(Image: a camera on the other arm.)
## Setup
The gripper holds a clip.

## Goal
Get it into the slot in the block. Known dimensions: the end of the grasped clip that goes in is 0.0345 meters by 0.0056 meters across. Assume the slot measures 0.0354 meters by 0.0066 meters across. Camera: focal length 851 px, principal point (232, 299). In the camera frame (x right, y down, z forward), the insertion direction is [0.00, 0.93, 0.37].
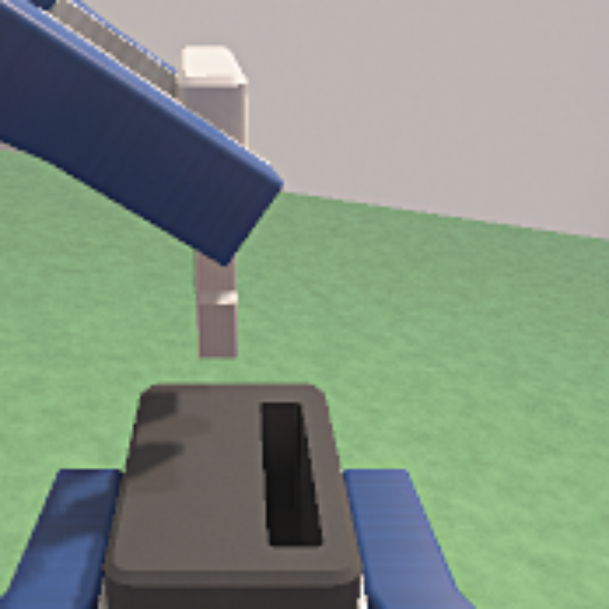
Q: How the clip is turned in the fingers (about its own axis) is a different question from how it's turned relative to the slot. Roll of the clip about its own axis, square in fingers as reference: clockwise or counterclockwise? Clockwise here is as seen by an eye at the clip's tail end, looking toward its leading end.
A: Clockwise

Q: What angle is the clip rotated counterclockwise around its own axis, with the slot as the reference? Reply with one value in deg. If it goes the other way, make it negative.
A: 3

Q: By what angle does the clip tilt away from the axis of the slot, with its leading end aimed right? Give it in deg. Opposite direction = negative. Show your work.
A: Leading end at (213, 316)
30 mm back along its center line: (209, 124)
If it were straight, that would be at (212, 124)
The difference has a component of 2.8 px left
At about 6.93 px/mm, that's 2.8 / 6.93 = 0.4 mm
Its tail end leans asin(0.4 / 30) = 1° that way, so its leading end points right
Answer: 1

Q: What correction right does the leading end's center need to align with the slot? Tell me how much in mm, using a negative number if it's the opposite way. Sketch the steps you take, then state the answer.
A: Leading end at (213, 316), slot at (287, 464)
Gap along the axis ≈ 11.9 mm
Pushed straight in, it lands at (214, 383)
Its miss has a component of 72.8 px left
Scale that way ≈ 6.7 px/mm
Offset = 72.8 / 6.7 = 10.9 mm
Answer: 10.9

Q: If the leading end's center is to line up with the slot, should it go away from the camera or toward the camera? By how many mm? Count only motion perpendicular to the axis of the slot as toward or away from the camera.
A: 23.7 mm toward

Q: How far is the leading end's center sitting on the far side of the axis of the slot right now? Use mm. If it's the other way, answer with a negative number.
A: 23.7
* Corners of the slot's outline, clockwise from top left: (259, 401), (301, 401), (324, 548), (267, 548)
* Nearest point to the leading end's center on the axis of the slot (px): (289, 387)
